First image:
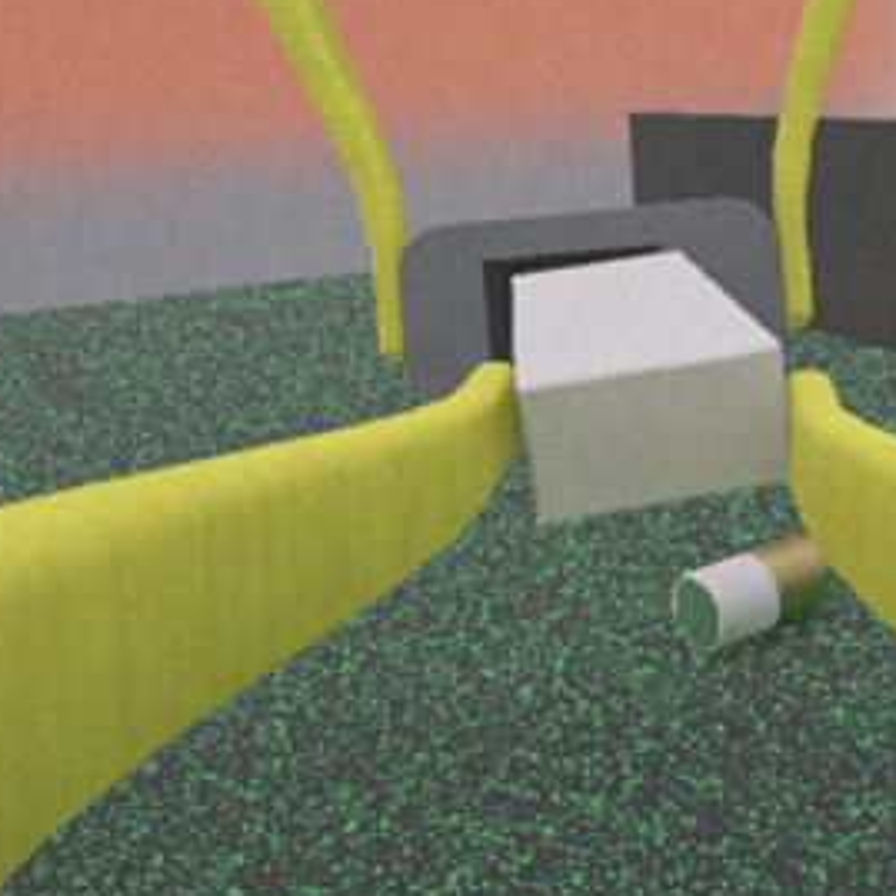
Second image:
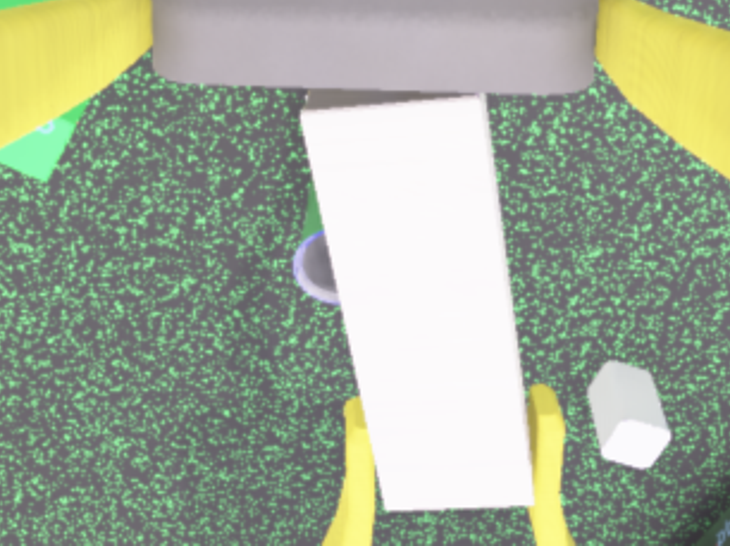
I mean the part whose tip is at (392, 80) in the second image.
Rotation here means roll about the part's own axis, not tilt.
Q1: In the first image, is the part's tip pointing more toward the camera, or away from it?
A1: Away

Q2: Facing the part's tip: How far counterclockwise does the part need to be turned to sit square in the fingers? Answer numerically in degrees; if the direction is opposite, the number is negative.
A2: 9

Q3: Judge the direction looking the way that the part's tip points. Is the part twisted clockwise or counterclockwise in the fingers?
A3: Counterclockwise

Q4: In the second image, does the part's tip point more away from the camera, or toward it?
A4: Toward
